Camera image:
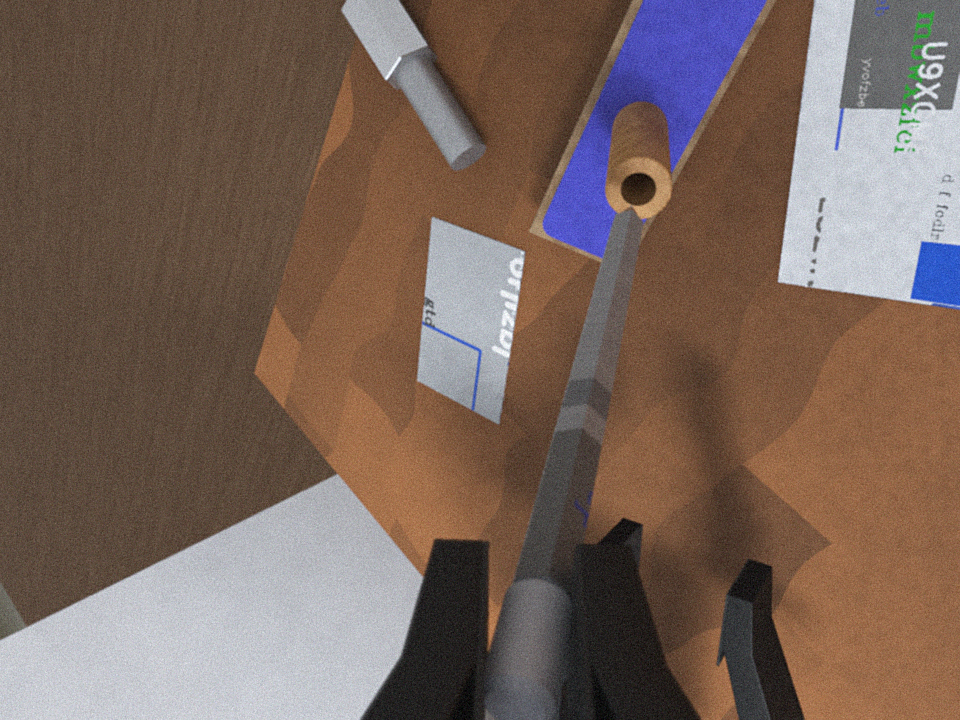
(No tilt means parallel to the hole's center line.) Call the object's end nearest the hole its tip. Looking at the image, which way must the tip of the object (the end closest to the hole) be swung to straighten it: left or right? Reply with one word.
left

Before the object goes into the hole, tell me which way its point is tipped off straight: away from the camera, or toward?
Away

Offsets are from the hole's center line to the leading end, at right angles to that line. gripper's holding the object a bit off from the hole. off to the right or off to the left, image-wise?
to the left

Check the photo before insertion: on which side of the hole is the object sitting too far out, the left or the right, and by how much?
The left, 1.7 mm
